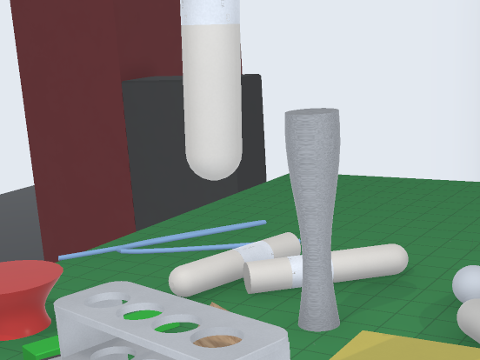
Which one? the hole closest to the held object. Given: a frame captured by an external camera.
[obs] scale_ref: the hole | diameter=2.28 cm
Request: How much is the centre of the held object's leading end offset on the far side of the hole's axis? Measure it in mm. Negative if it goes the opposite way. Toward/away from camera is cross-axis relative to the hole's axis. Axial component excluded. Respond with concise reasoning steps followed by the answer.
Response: Tip at (214, 179), hole at (217, 336)
Gap along the axis ≈ 66.0 mm
Pushed straight in, it lands at (225, 335)
Its miss has a component of 1.2 px farther from the camera
Scale that way ≈ 0.9 px/mm
Offset = 1.2 / 0.9 = 1.3 mm
So: 1.3
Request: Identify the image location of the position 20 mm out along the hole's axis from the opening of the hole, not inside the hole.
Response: (213, 291)
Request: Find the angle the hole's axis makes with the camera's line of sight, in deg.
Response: 68°
